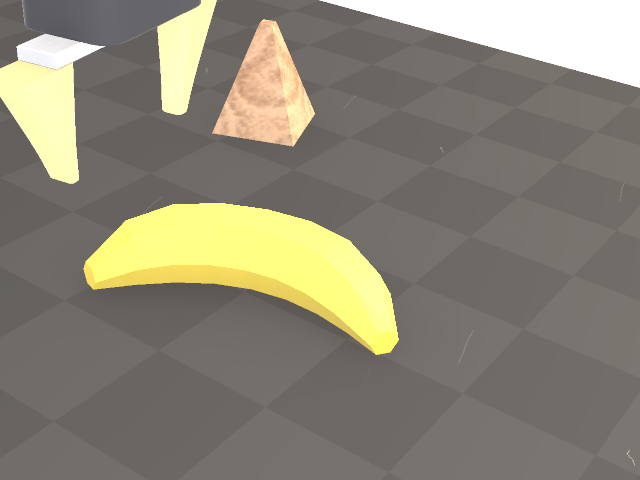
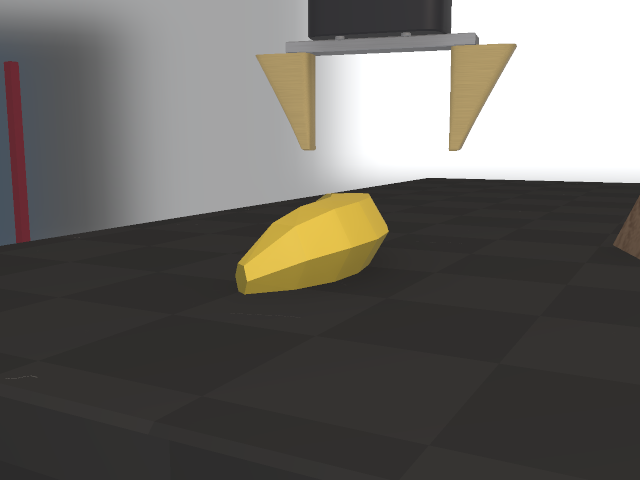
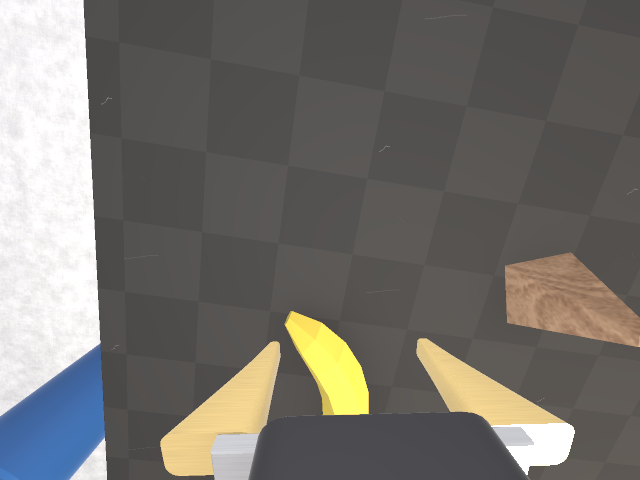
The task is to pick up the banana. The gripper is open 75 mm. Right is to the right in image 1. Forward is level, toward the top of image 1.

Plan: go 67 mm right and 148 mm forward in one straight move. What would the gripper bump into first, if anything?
The pyramid
